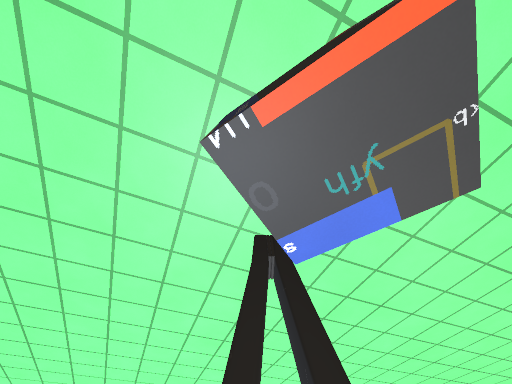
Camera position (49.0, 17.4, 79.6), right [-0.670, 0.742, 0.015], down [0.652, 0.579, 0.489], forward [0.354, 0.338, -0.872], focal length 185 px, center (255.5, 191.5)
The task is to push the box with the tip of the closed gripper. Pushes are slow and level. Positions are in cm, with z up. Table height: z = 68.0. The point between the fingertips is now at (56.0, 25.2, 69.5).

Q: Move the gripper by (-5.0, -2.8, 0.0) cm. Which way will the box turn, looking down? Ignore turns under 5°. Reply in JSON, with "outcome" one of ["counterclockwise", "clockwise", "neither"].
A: {"outcome": "neither"}

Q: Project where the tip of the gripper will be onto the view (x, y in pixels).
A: (292, 179)

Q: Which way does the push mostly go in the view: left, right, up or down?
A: up

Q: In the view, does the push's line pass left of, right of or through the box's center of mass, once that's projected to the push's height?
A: Through it

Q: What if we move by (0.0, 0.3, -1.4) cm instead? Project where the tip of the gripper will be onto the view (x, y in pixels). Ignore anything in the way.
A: (270, 235)

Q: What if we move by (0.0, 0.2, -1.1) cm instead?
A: (269, 237)

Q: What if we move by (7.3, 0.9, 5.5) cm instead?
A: (206, 378)
